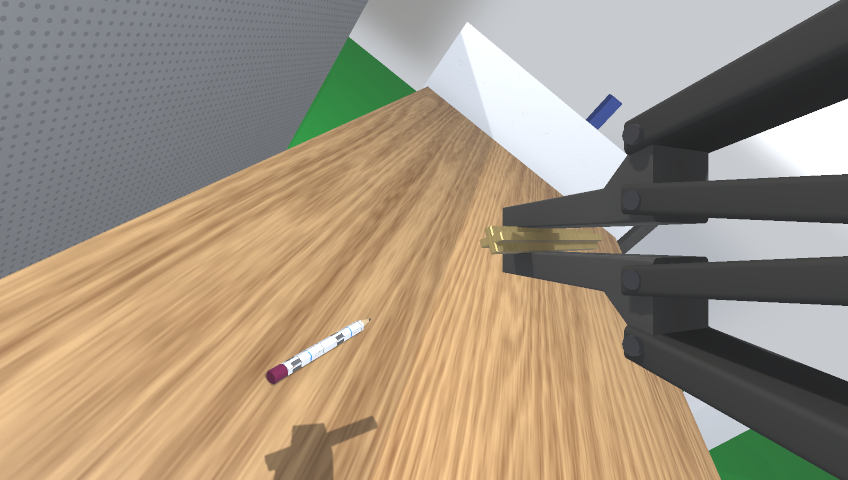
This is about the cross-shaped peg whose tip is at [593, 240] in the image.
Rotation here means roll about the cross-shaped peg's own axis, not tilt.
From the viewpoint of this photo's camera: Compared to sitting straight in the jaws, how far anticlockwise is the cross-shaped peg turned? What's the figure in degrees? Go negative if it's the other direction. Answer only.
+18
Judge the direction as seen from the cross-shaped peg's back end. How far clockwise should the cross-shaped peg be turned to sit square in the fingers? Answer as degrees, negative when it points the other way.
+18
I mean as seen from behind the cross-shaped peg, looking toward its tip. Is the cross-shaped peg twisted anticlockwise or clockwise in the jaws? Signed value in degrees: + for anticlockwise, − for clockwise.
+18
